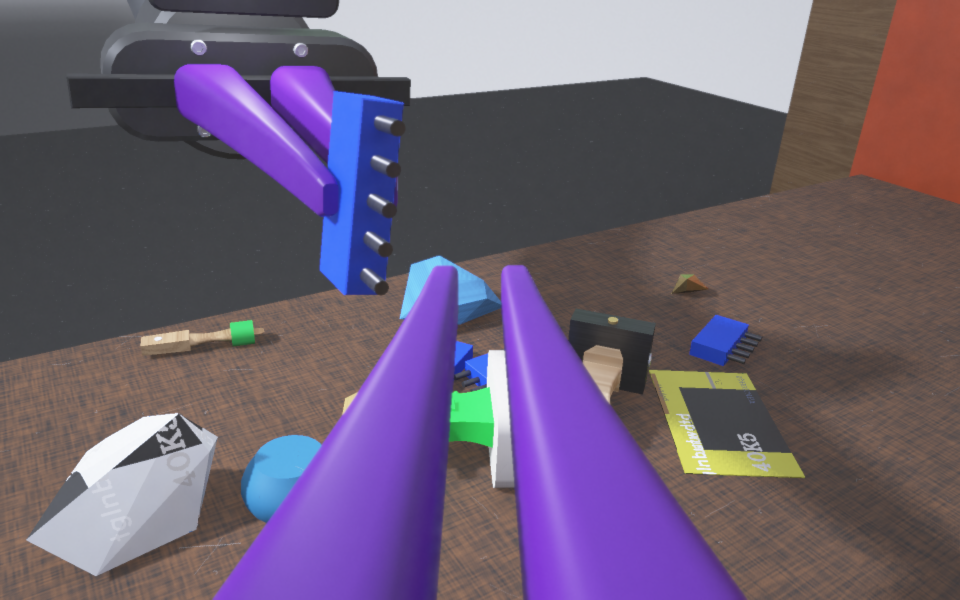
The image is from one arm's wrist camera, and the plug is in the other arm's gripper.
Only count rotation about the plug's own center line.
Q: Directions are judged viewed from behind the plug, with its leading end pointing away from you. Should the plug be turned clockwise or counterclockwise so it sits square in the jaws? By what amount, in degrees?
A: 7° clockwise

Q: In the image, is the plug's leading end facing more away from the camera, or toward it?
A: Toward

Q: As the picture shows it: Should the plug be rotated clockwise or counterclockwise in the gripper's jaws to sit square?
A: Counterclockwise

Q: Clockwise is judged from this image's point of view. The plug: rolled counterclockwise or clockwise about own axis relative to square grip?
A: Clockwise

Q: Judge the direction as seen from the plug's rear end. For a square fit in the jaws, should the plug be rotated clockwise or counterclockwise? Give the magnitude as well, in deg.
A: 7° clockwise
